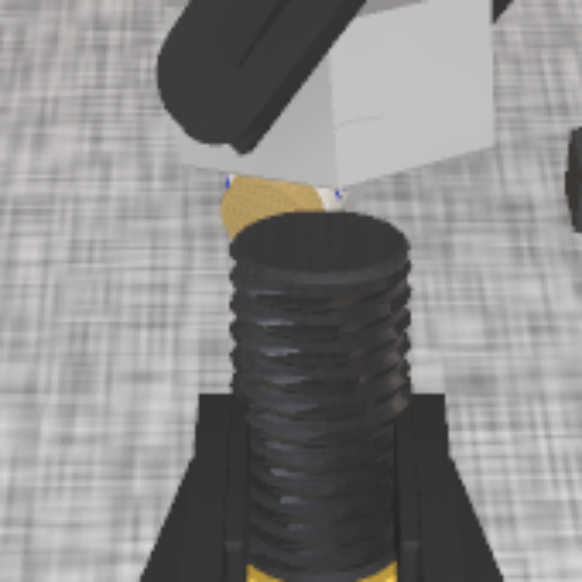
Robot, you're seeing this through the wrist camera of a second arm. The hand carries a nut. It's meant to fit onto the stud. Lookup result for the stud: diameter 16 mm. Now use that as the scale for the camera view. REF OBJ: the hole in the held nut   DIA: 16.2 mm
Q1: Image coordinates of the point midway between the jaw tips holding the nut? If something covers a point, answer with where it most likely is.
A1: (309, 71)
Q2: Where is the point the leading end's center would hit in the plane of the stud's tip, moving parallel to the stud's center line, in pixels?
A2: (336, 230)
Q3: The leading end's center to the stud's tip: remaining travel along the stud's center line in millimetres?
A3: 9.4 mm
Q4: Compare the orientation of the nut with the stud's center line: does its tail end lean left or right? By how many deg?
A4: 4° left
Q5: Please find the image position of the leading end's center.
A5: (337, 127)
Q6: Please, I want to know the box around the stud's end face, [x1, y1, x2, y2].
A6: [236, 210, 404, 272]
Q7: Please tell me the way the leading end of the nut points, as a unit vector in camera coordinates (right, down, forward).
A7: [0.07, 0.90, 0.44]
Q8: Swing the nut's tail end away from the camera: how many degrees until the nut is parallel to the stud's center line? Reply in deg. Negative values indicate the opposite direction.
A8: 1
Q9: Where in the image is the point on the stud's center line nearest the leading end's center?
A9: (320, 135)
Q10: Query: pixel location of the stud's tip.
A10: (320, 240)
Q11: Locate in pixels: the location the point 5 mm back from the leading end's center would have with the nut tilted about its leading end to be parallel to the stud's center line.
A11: (337, 70)
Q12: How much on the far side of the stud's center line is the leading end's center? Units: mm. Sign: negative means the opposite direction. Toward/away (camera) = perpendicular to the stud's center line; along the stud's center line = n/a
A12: 2.2
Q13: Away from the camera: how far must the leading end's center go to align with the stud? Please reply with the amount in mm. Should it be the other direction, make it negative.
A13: -2.2
